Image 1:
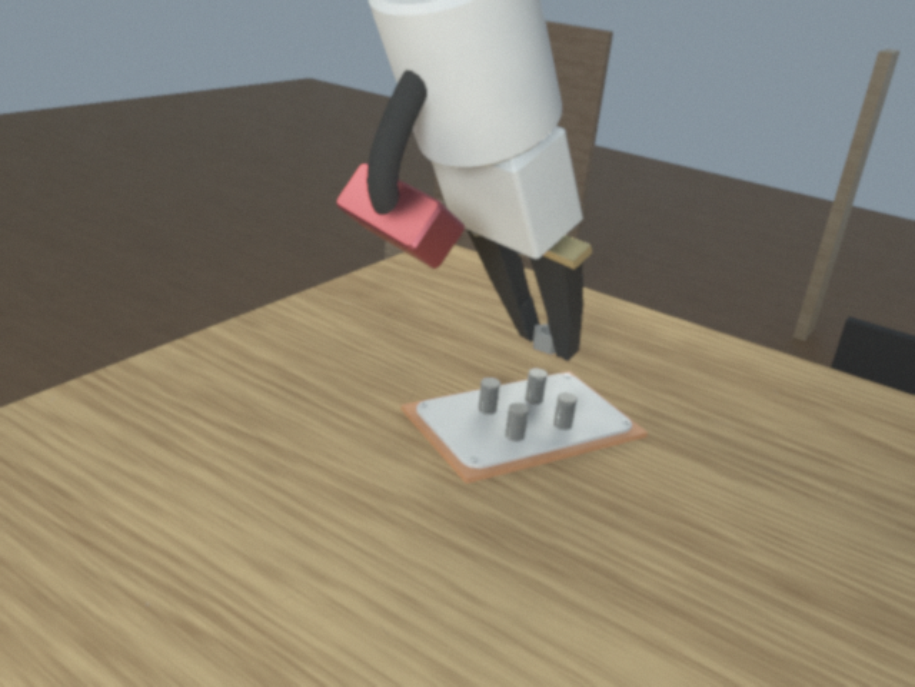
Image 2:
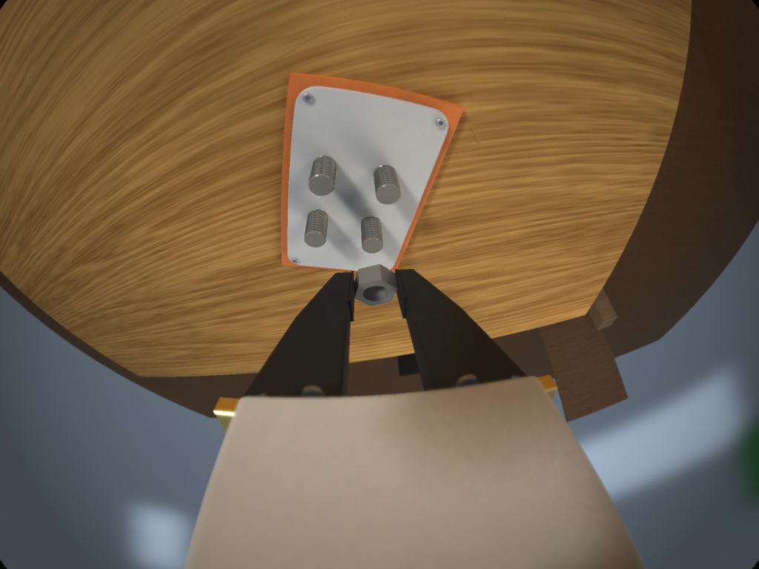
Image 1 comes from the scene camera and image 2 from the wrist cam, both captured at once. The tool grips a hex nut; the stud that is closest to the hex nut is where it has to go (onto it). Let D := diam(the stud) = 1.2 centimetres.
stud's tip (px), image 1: (538,372)
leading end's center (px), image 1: (548,346)
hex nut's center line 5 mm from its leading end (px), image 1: (550,338)
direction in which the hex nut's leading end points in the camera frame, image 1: [-0.09, 0.89, 0.45]
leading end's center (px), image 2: (374,277)
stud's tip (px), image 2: (372,246)
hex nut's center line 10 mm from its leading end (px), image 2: (375,293)
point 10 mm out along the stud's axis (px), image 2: (373,260)
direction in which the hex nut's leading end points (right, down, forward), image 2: [-0.07, -0.79, 0.61]
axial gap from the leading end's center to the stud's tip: 16 mm
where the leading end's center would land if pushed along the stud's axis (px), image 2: (372,254)
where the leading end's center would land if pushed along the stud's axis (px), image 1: (545,370)
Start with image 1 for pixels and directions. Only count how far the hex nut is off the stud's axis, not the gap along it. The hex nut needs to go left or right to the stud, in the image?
Left
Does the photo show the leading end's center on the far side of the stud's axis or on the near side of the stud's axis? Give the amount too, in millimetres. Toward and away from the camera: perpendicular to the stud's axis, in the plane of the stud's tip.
far side, 5 mm
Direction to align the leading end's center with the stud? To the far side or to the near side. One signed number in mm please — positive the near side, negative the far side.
+5
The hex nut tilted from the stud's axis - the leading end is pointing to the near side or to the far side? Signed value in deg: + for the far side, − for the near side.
0
